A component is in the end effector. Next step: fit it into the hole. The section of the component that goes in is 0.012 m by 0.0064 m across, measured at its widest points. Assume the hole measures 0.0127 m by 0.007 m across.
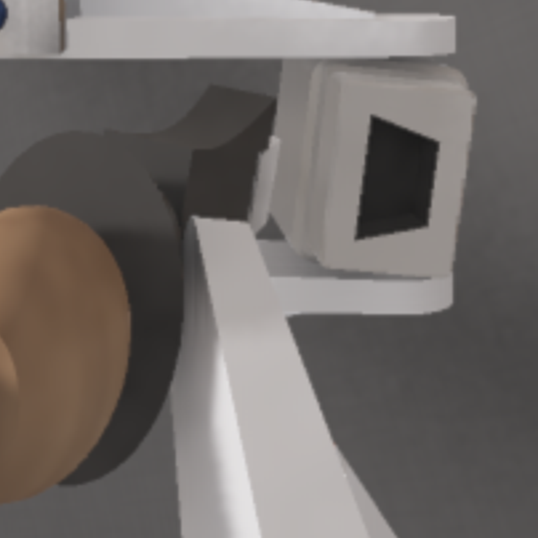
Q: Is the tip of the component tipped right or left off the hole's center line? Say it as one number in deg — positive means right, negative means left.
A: 21.9

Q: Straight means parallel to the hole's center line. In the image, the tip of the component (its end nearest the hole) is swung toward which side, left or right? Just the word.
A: right

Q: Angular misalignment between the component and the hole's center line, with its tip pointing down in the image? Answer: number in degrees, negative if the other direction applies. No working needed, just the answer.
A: 0.9

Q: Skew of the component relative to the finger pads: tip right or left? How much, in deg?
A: 21.9° right

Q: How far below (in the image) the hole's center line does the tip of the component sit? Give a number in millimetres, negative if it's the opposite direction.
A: -1

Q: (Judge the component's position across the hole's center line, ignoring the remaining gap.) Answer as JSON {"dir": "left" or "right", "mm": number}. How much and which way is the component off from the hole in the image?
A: {"dir": "left", "mm": 15}

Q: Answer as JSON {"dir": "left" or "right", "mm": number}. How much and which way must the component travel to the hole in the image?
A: {"dir": "right", "mm": 15}
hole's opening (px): (398, 181)
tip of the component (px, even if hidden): (241, 172)
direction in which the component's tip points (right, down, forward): [0.38, -0.11, 0.92]
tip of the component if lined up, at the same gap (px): (402, 185)
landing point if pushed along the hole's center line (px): (239, 169)
